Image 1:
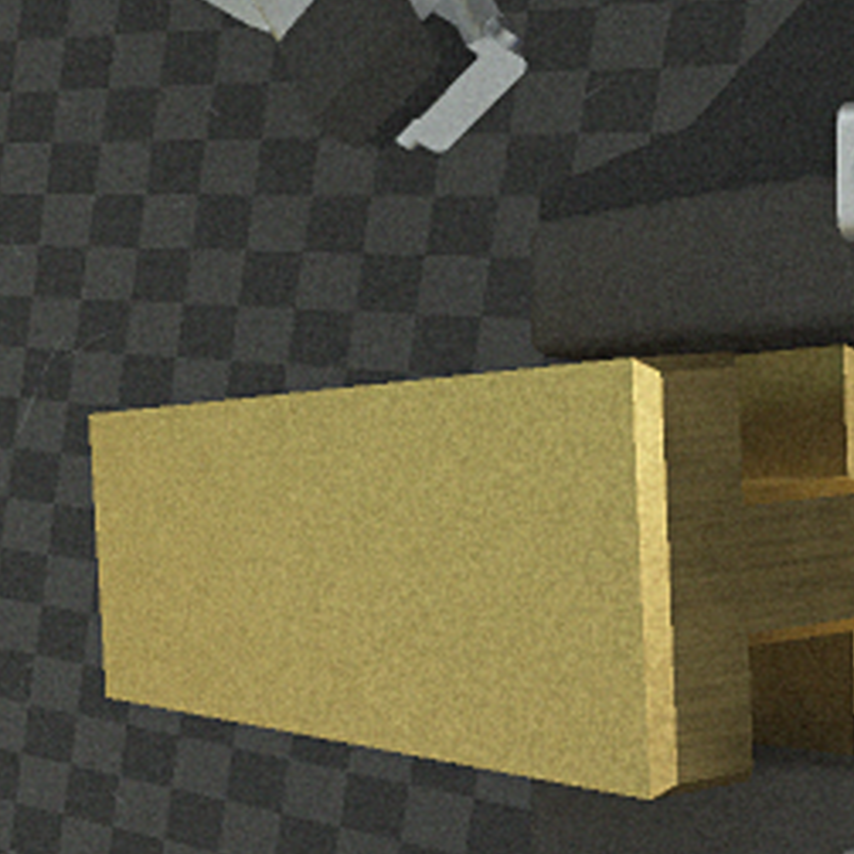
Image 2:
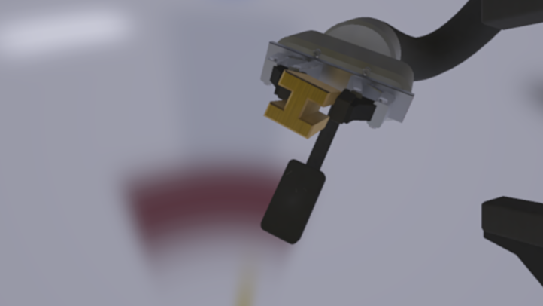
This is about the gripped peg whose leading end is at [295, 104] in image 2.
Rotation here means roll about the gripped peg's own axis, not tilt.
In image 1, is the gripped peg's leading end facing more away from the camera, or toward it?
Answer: Away
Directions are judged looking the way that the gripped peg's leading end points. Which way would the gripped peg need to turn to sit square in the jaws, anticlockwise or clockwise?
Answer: Clockwise
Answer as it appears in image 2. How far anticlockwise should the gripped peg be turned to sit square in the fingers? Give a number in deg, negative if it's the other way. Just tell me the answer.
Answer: +5
